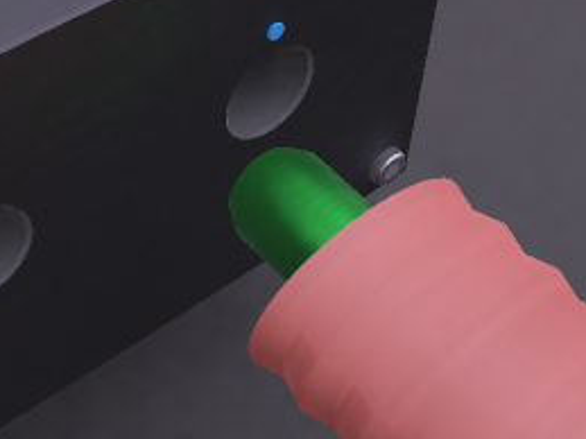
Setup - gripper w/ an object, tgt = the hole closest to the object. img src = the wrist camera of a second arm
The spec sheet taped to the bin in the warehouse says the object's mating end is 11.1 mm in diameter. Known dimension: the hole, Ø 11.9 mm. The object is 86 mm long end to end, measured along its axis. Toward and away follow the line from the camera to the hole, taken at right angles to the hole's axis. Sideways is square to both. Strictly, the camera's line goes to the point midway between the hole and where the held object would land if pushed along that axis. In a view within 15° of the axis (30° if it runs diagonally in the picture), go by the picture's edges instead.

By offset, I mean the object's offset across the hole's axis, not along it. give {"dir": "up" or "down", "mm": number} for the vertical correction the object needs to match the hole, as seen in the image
{"dir": "up", "mm": 7.6}

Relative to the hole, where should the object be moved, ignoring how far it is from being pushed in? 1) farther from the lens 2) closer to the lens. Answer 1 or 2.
1

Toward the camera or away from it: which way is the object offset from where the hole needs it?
Toward
